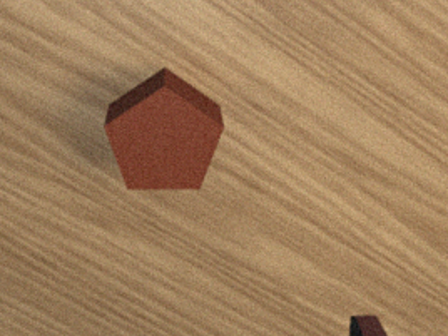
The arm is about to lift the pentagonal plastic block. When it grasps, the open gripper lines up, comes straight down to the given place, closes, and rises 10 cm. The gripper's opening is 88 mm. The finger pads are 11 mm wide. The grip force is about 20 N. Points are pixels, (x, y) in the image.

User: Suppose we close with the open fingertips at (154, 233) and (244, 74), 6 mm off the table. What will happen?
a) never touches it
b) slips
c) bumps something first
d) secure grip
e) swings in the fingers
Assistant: d
